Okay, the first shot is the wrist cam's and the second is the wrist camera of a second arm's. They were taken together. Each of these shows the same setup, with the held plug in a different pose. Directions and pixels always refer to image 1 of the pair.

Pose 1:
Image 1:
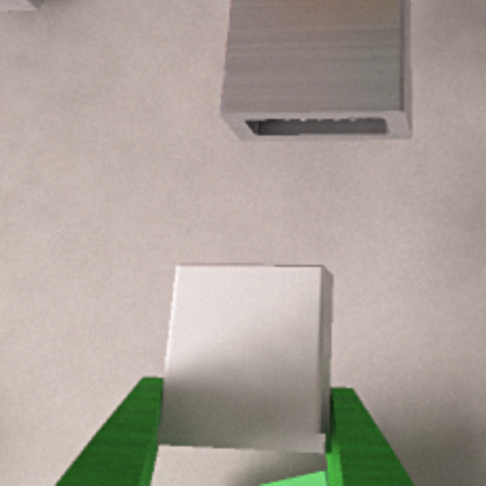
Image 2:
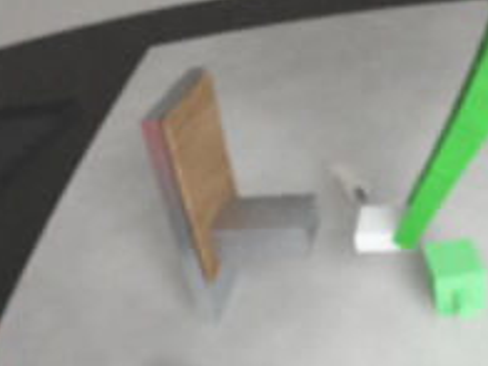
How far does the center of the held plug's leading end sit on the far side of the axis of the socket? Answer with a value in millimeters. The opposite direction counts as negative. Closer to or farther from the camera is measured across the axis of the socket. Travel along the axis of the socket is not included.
-0.4
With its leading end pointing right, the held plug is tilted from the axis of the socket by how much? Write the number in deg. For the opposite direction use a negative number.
-0.1
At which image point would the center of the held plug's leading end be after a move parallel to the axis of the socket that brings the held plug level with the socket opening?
(266, 123)

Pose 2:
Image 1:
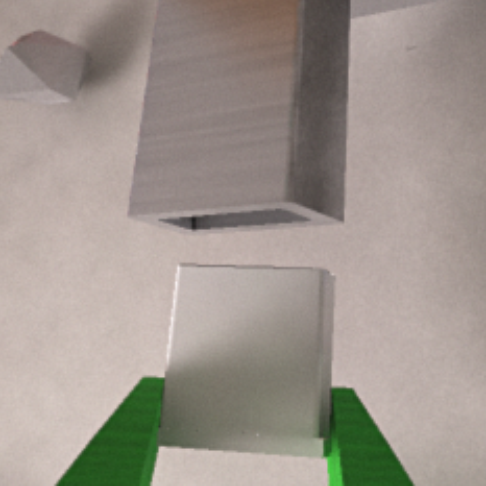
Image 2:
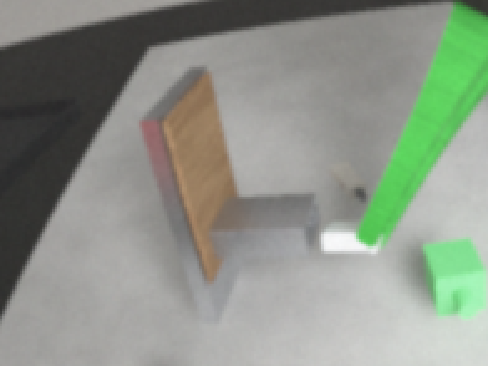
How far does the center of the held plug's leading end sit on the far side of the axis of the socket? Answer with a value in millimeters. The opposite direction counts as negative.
4.7
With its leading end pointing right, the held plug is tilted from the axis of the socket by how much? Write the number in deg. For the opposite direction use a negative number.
0.2
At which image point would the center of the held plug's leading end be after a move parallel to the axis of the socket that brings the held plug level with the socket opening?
(260, 228)

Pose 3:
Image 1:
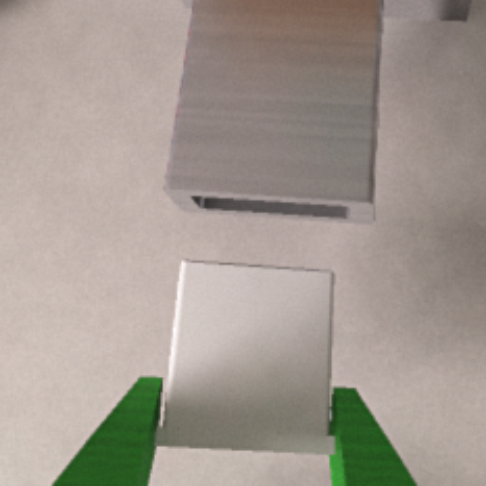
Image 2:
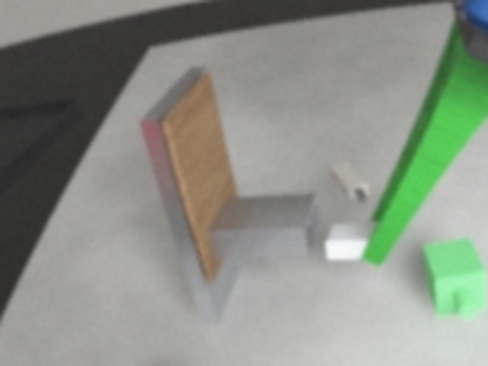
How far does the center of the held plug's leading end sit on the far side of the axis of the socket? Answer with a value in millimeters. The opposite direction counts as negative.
7.3
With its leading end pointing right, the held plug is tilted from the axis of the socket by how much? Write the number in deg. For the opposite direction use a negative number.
-1.8
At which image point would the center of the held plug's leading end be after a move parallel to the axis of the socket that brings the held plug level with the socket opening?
(262, 217)

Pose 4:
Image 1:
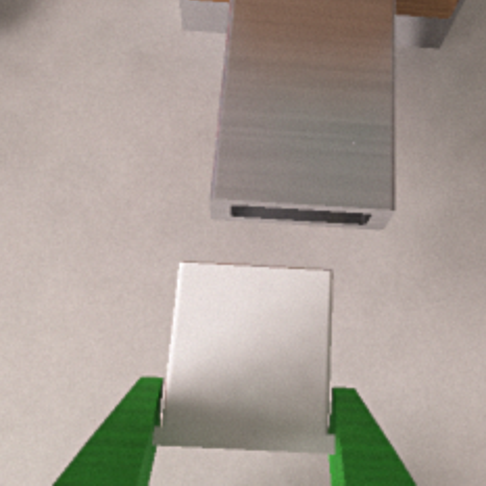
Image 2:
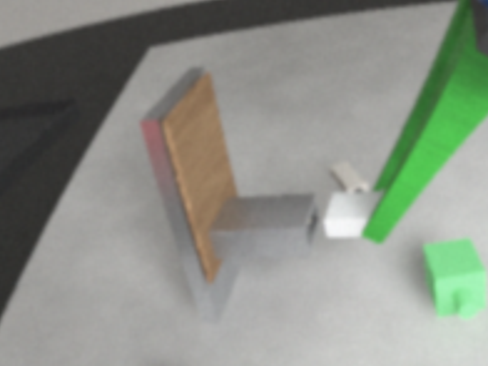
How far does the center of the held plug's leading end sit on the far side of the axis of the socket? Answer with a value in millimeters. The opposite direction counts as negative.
-8.3
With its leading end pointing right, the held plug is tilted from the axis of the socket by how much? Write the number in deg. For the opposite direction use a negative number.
-0.1
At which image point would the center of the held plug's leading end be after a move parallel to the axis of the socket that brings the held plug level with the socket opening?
(261, 199)
